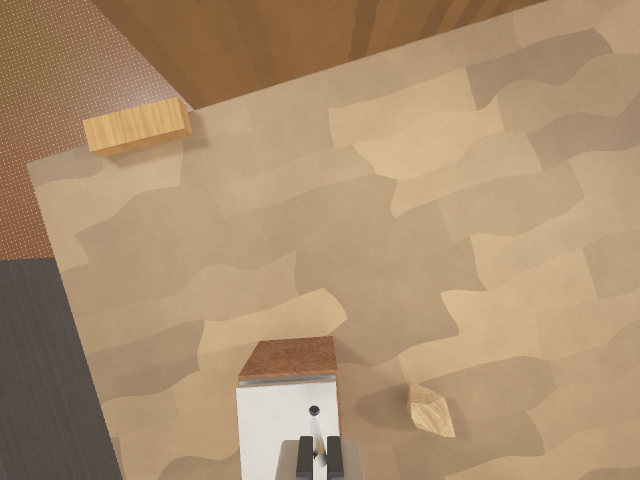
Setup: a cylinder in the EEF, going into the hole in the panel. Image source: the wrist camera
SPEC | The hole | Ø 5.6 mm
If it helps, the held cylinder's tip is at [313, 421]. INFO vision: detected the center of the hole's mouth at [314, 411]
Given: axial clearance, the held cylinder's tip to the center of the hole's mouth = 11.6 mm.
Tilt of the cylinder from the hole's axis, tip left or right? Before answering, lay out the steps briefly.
Tip at [313, 421]
20 mm back along its center line: [318, 448]
If it were straight, that would be at [312, 450]
The difference has a component of 5.9 px right
At about 2.4 px/mm, that's 5.9 / 2.4 = 2.5 mm
Its tail end leans asin(2.5 / 20) = 7° that way, so its tip points left
So: left

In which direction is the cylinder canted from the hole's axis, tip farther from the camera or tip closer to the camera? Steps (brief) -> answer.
If it were straight, the cylinder would be seen about 31° from end-on
It's seen about 29° from end-on
Its tail end leans 31 - 29 = 2° closer to the camera, so its tip points farther from the camera
So: farther
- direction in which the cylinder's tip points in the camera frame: [-0.12, 0.05, 0.99]
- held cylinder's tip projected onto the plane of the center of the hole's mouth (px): [314, 408]
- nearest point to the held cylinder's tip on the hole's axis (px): [313, 424]
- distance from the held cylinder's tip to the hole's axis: 1.6 mm
